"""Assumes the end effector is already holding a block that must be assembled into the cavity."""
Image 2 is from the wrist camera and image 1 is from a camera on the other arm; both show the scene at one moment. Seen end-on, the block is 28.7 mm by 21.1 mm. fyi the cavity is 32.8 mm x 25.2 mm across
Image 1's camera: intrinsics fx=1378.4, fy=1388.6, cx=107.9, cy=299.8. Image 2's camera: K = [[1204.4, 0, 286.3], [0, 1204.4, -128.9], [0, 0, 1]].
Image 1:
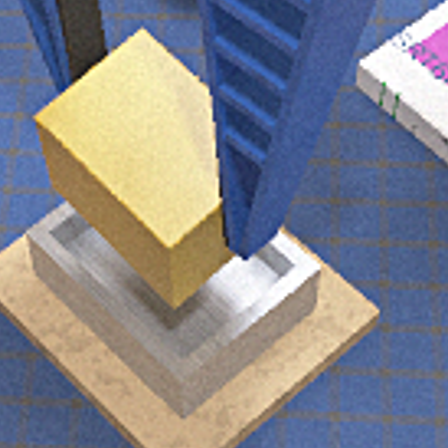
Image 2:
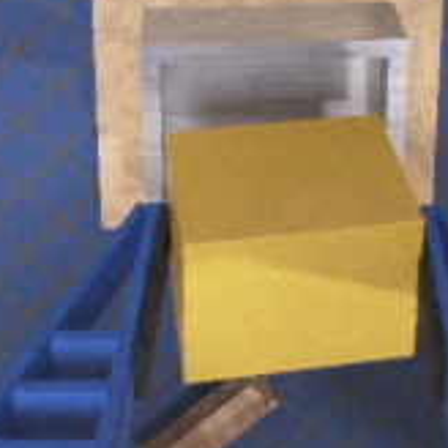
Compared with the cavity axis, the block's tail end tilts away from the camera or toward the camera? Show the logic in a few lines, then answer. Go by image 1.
Leading end at (161, 204)
20 mm back along its center line: (156, 142)
If it were straight, that would be at (157, 124)
The difference has a component of 16.7 px toward the camera
At about 5.59 px/mm, that's 16.7 / 5.59 = 3.0 mm
Its tail end leans asin(3.0 / 20) = 9° that way, so its leading end points away from the camera
=> toward

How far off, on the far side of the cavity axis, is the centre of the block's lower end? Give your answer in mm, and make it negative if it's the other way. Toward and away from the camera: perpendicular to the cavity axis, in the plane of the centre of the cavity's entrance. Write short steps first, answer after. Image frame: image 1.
Image 1: leading end at (161, 204), cavity at (170, 249)
Image 2: leading end at (272, 186), cavity at (274, 138)
Let g be the gap along the axis, d the offset away from image 1's camera, and s the offset to the right in image 1
s ≈ -1.1 mm
In image 1 it looks 7.0 mm out along the axis: 0.54 g + 0.84 d = 7.0
In image 2 it looks 6.3 mm out along the axis: 0.5 g - 0.63 d - 0.6 s = 6.3
Solving: g = 12.0 mm, d = 0.6 mm
=> 0.6

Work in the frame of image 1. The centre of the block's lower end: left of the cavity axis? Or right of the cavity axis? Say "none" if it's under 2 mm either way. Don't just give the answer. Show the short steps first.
Leading end at (161, 204), cavity at (170, 249)
Gap along the axis ≈ 12.1 mm
Pushed straight in, it lands at (164, 246)
Its miss has a component of 6.5 px left
Scale that way ≈ 6.11 px/mm
Offset = 6.5 / 6.11 = 1.1 mm
=> none

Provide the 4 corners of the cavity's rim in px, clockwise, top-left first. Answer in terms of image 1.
(48, 232), (160, 147), (297, 266), (182, 360)

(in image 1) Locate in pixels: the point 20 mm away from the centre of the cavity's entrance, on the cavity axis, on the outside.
(167, 176)

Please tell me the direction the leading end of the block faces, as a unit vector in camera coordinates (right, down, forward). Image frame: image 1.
[0.08, 0.38, 0.92]

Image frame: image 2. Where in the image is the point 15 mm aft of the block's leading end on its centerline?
(292, 262)

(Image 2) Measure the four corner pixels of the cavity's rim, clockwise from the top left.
(159, 63), (388, 57), (383, 209), (163, 217)

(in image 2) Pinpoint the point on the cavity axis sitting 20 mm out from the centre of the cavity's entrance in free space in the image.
(284, 216)

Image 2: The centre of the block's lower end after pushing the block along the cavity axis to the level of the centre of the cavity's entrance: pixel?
(267, 141)
